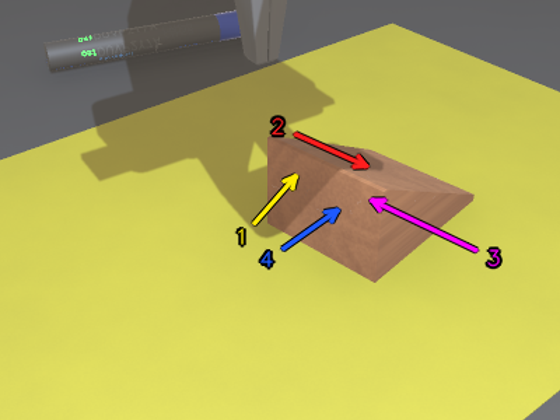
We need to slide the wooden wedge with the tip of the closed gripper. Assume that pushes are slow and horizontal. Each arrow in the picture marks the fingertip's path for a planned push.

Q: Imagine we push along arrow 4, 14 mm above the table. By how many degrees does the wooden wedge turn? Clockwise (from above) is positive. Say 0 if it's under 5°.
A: 0
